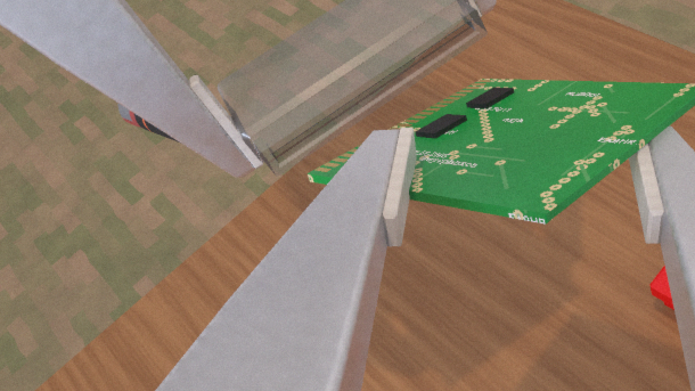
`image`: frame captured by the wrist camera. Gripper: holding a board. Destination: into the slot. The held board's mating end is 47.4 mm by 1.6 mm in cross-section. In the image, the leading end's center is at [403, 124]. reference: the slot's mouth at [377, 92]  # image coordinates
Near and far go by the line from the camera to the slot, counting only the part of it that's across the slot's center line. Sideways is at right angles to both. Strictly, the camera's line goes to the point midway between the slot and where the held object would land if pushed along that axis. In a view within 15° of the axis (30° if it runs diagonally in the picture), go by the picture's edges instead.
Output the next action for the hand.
Swing the board's rear end 27.8° left and 3.0° to the far side, pivoting on its leading end. Twist it 20.4° counterclockwise, as seen from its rear end. Shift the board 2 mm to the near side. Then slide it straight in.
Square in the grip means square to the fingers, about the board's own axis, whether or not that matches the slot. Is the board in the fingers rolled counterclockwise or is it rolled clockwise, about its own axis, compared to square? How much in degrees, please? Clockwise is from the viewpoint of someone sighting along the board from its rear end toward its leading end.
Counterclockwise, 17.4°
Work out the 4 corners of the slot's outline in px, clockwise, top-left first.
[272, 155], [472, 21], [476, 31], [280, 164]
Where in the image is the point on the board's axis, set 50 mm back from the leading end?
[622, 143]
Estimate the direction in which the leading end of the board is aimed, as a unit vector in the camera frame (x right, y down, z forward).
[-0.75, -0.11, 0.66]
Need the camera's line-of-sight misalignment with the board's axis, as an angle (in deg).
41.5°
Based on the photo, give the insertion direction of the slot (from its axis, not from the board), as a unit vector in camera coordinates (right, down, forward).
[-0.47, -0.49, 0.73]
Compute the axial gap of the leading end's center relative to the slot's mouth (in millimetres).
11 mm
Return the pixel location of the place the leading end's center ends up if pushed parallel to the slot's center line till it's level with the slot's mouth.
[383, 100]
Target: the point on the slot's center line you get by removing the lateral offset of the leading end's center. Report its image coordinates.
[398, 116]
